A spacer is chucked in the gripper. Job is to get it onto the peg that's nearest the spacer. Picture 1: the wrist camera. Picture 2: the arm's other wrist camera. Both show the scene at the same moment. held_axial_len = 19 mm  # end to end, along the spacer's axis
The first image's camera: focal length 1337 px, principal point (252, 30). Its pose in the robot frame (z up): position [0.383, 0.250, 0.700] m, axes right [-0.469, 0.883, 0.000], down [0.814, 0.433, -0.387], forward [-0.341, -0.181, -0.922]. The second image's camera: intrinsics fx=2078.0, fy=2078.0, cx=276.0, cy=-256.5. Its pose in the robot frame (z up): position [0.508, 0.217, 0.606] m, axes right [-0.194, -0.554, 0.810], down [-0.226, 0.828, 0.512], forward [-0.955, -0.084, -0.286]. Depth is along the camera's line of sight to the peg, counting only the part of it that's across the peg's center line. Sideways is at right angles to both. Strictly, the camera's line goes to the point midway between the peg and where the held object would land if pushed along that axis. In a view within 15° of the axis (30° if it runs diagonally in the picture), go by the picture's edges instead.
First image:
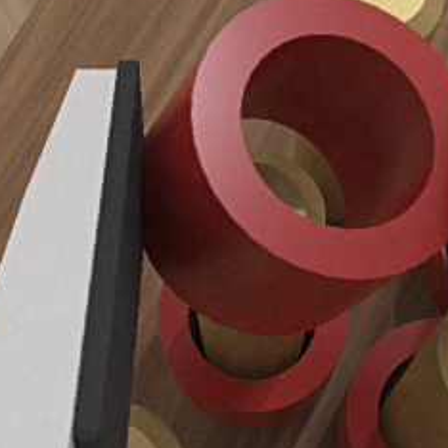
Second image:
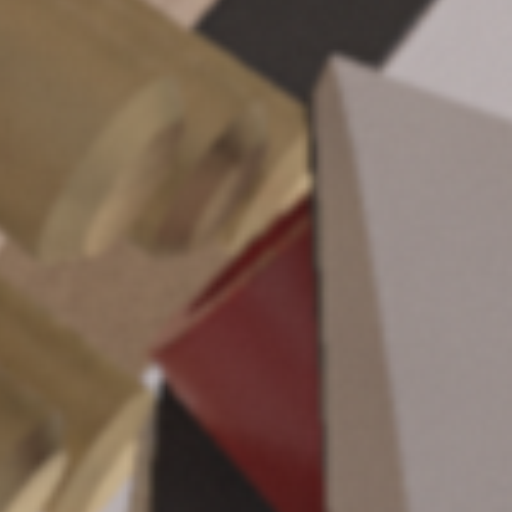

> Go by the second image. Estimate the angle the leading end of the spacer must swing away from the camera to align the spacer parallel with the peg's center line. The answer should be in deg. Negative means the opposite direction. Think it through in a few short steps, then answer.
If it were straight, the spacer would be seen about 81° from end-on
It's seen about 95° from end-on
Its back end leans 95 - 81 = 14° away from the camera, so its leading end points towards the camera
Answer: 14
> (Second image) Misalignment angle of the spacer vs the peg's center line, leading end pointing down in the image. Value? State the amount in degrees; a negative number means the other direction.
-13
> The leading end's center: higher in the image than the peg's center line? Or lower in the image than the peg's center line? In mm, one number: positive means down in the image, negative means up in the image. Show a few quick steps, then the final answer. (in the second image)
Leading end at (270, 237), peg at (229, 196)
Gap along the axis ≈ 4.2 mm
Pushed straight on, it lands at (224, 205)
Its miss has a component of 9.9 px down in the image
Scale that way ≈ 13.73 px/mm
Offset = 9.9 / 13.73 = 0.7 mm
Answer: 0.7
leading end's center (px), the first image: (260, 203)
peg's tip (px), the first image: (252, 212)
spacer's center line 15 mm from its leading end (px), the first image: (321, 145)
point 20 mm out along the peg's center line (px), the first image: (252, 148)
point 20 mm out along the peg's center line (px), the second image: (455, 357)
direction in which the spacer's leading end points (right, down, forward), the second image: [-0.66, -0.74, 0.09]
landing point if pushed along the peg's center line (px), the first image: (260, 214)
